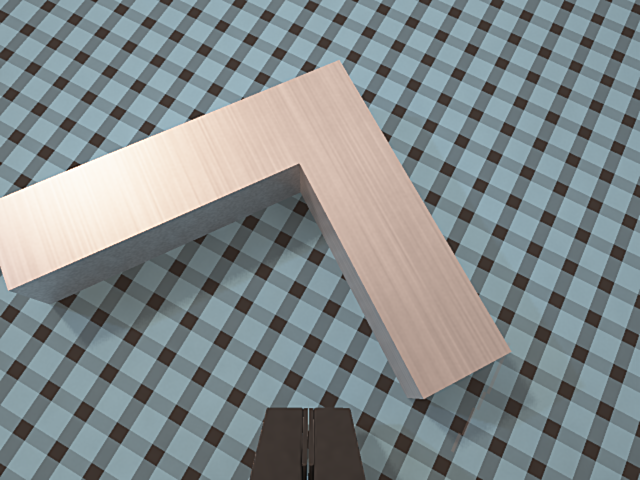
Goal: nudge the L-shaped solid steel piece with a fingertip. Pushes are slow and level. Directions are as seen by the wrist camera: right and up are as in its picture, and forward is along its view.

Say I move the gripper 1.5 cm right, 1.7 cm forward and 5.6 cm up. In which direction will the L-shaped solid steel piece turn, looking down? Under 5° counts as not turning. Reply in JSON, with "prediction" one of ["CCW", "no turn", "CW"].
{"prediction": "CCW"}

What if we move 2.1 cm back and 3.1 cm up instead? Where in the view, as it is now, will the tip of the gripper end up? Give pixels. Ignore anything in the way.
[305, 303]
